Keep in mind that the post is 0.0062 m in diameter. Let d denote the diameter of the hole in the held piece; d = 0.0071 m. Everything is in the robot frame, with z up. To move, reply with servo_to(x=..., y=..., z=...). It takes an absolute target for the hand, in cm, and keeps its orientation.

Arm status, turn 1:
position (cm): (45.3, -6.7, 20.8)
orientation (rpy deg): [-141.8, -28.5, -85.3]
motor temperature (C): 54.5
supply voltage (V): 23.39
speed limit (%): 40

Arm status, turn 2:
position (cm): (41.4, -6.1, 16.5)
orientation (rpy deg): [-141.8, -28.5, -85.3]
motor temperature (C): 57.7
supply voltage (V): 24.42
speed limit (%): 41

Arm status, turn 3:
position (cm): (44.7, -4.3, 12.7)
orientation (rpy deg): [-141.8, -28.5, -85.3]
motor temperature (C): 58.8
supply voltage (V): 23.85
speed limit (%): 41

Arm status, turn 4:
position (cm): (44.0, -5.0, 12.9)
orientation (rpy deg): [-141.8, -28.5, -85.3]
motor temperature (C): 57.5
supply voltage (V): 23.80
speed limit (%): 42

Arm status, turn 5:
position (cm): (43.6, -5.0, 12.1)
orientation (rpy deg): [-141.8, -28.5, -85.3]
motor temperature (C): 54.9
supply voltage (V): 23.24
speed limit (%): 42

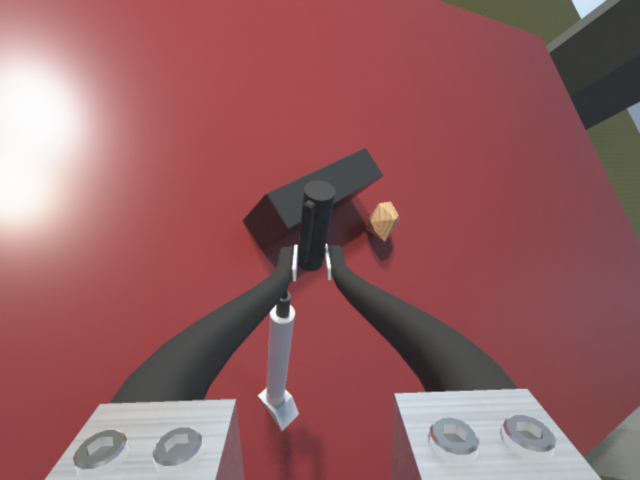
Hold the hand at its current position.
servo_to(x=43.6, y=-5.0, z=12.1)
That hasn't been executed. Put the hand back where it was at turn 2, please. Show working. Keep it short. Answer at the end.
Now at (43.6, -5.0, 12.1)
Move by (-2.2, -1.1, 4.4)
x: 43.6 - 2.2 = 41.4
y: -5.0 - 1.1 = -6.1
z: 12.1 + 4.4 = 16.5
So: servo_to(x=41.4, y=-6.1, z=16.5)
